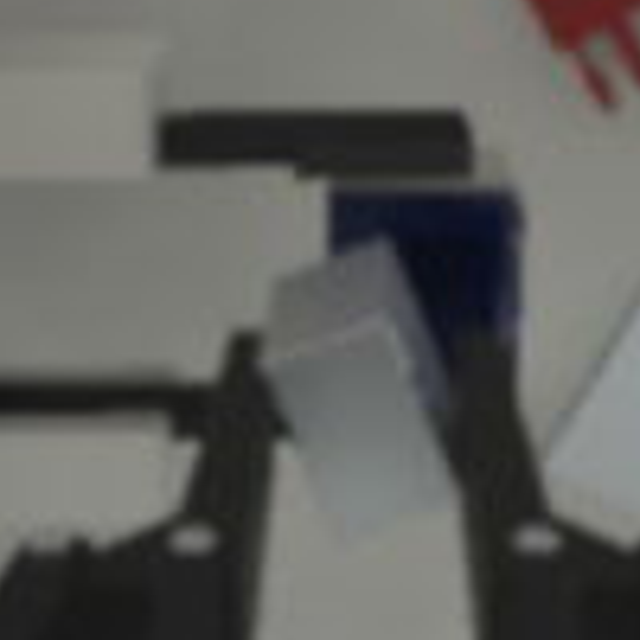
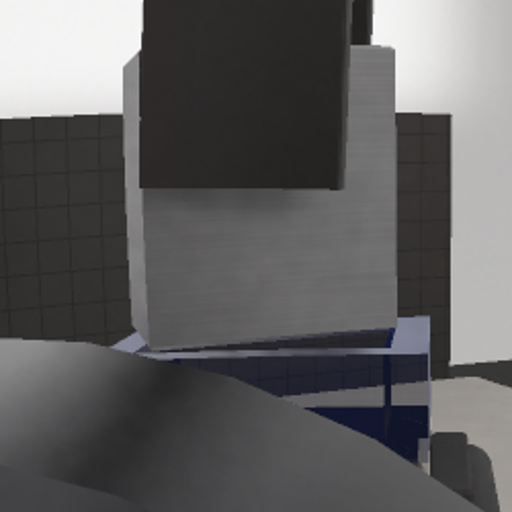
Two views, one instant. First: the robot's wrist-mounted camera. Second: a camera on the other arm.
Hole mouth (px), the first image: (423,332)
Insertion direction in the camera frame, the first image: [0.00, -0.33, 0.94]
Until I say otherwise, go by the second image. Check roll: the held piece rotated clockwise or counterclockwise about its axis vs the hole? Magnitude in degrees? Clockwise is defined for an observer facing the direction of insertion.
Counterclockwise, 21.9°
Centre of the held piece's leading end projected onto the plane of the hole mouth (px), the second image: (259,347)
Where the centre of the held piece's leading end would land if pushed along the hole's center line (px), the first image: (365,331)
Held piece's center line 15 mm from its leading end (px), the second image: (254,205)
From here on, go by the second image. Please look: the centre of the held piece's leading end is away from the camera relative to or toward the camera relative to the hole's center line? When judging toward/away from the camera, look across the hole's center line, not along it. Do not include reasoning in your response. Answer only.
Toward
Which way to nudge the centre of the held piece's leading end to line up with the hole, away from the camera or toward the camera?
Away
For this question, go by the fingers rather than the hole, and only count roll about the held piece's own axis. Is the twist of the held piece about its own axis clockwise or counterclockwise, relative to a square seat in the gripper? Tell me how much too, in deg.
Counterclockwise, 21.9°
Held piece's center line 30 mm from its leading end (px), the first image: (363,423)
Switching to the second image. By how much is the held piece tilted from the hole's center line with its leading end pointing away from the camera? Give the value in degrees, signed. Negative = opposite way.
+0.6
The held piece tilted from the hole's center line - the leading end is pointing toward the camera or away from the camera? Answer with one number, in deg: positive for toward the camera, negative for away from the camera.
-0.6
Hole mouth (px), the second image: (271,335)
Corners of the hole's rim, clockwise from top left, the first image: (361,243), (487,243), (482,417), (361,417)
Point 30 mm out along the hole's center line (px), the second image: (265,103)
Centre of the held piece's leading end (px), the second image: (258,329)
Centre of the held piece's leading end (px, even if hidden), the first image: (365,337)
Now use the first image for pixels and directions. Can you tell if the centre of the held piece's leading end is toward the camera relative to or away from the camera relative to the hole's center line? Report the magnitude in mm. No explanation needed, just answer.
Toward, 0.6 mm
